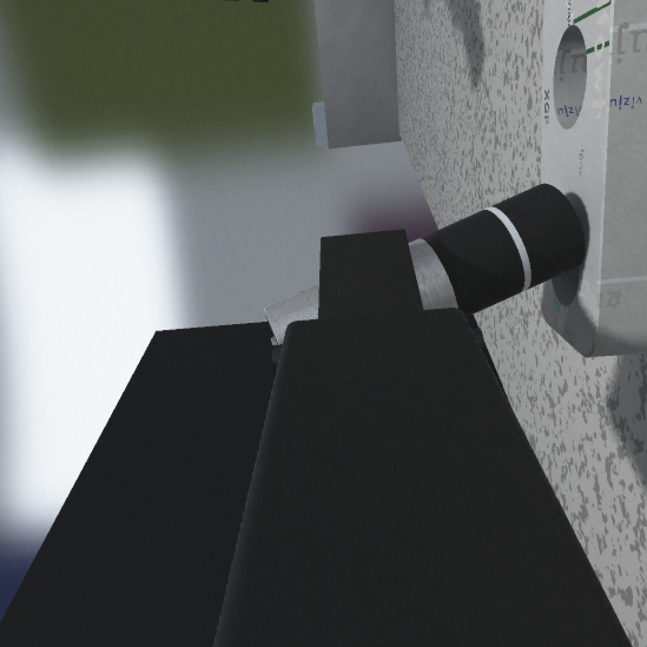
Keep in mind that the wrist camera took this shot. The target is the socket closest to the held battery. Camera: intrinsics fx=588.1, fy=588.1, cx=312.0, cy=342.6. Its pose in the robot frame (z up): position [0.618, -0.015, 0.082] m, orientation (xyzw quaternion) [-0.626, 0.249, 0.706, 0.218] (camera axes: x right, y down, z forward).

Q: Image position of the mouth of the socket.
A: [563, 262]
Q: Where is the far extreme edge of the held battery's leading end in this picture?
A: [538, 231]
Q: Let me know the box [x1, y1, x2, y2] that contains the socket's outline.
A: [549, 218, 579, 305]
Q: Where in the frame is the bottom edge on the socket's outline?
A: [565, 306]
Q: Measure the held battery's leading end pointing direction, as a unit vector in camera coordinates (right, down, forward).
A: [0.91, -0.41, 0.01]
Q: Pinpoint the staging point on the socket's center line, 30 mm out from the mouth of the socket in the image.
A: [440, 273]
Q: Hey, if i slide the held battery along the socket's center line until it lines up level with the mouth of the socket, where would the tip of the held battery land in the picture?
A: [574, 224]
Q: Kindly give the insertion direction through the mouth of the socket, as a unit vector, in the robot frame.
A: [0.00, 0.00, -1.00]
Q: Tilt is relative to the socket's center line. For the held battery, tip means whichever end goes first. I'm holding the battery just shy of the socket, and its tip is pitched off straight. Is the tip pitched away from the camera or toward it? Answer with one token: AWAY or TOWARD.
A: AWAY
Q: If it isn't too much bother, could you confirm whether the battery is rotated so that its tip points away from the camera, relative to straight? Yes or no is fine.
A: Yes
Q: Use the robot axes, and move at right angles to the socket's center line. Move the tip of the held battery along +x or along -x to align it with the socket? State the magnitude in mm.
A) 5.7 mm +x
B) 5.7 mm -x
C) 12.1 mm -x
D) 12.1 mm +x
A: C
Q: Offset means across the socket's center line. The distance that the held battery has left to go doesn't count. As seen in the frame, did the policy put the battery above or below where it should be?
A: Above
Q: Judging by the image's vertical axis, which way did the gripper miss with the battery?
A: Up
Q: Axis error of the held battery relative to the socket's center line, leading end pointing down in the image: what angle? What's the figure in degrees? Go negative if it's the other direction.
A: -19
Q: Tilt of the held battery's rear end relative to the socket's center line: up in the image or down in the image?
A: Down
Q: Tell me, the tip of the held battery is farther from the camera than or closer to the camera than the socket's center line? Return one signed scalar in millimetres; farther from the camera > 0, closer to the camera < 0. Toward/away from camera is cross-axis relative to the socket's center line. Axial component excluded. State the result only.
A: -8.2
